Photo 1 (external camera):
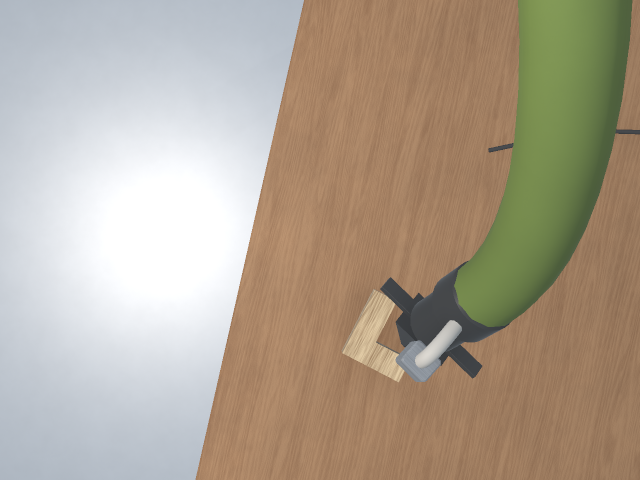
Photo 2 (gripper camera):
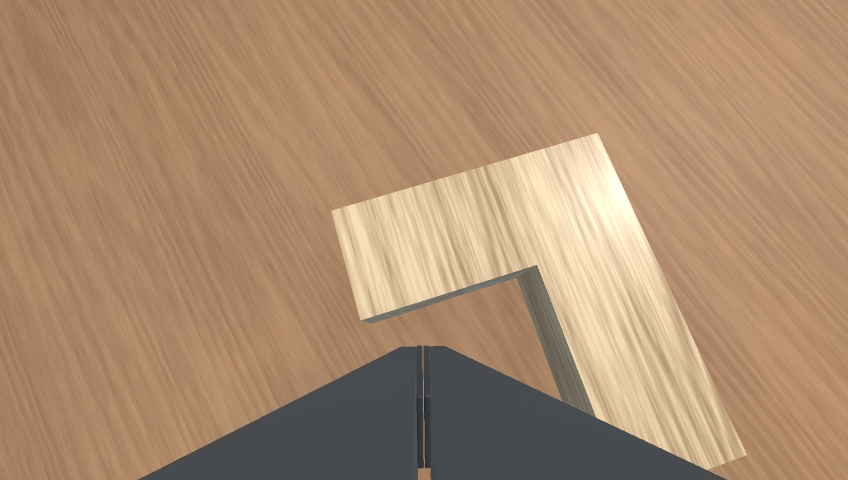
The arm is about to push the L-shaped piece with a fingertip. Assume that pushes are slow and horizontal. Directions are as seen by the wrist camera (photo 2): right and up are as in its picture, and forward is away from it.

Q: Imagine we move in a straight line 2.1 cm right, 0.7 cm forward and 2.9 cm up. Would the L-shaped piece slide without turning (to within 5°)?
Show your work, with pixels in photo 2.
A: The push goes from (423, 378) to (511, 248).
In photo 2, it goes mostly up.
The center of mass is at (534, 280).
The push's line passes left of the center of mass.
Pushing up, left of the center of mass, turns it clockwise.
Answer: No.
